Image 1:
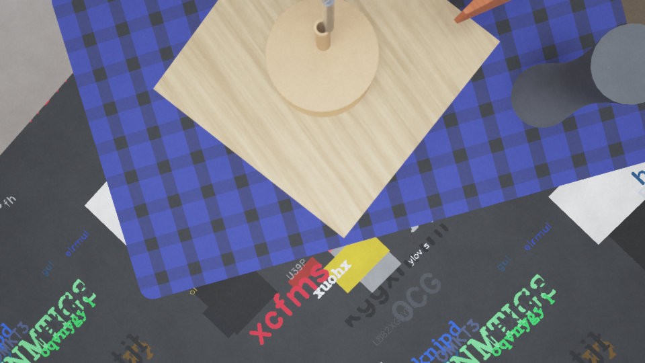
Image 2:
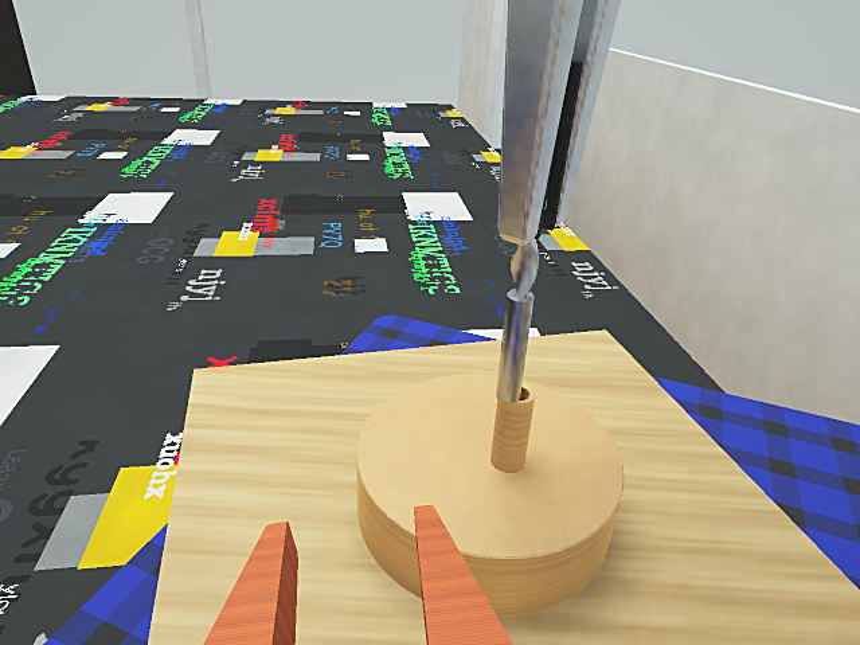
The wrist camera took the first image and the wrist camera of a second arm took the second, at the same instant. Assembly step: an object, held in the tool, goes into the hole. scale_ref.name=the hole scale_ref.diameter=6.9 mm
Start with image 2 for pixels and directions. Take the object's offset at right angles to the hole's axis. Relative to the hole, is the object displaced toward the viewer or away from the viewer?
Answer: Toward the viewer

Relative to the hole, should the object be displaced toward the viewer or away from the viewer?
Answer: Away from the viewer

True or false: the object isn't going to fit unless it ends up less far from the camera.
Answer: False

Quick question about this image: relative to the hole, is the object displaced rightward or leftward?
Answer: It's displaced leftward.

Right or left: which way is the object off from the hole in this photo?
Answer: It's off to the left.

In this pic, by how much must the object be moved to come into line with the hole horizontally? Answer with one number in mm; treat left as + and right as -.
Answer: -2.2 mm
